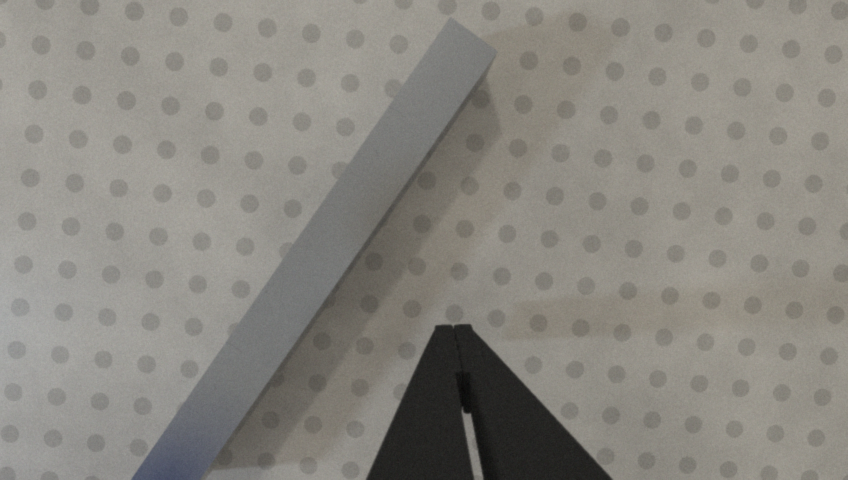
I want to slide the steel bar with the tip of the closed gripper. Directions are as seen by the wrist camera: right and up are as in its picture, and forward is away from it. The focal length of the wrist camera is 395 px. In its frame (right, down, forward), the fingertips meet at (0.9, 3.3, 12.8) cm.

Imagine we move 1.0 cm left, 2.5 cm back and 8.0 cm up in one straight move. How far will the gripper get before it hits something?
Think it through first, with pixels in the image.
Path of the gripper's tip: (453, 342) to (423, 59)
Height above the table: 1.2 cm to 3.4 cm
Nothing is in the way.
Answer: All the way

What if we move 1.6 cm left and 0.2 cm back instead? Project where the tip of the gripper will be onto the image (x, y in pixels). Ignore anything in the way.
(403, 344)

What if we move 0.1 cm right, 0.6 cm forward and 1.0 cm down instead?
(455, 368)
